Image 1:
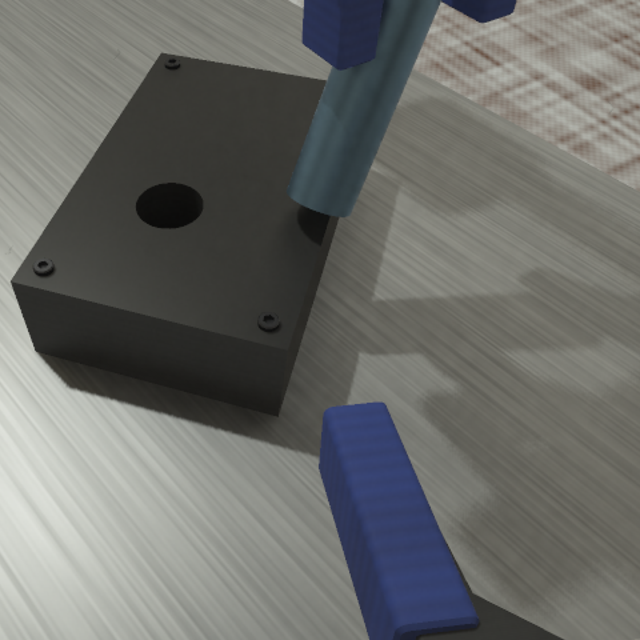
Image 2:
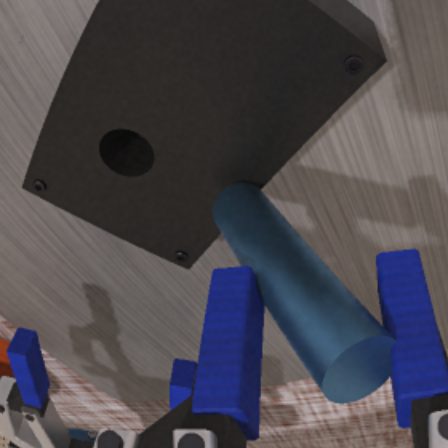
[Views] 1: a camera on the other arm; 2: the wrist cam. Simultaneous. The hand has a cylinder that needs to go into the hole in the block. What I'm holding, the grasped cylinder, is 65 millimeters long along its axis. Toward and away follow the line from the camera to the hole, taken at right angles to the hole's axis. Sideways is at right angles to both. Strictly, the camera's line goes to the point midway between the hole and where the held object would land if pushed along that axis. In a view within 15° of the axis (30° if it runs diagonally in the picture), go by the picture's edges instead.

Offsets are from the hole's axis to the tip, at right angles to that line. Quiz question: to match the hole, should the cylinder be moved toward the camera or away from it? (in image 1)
Away from it
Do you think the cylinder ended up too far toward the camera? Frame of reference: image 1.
Yes
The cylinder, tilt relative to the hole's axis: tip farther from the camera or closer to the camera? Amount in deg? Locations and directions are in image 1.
closer, 24 degrees
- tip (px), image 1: [318, 202]
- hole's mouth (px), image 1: [169, 205]
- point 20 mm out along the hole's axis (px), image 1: [164, 133]
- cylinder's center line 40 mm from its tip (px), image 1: [392, 14]
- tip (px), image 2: [239, 208]
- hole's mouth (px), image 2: [126, 153]
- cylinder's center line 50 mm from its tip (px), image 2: [321, 318]
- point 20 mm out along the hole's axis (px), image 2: [104, 205]
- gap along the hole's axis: 5 mm
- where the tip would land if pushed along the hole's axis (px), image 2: [241, 196]
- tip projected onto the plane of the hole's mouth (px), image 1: [316, 218]
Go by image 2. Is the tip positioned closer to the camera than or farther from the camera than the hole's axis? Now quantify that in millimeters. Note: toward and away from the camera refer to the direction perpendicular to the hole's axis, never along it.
farther, 4 mm
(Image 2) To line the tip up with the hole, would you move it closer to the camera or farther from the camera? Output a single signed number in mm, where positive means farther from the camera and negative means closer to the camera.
-4
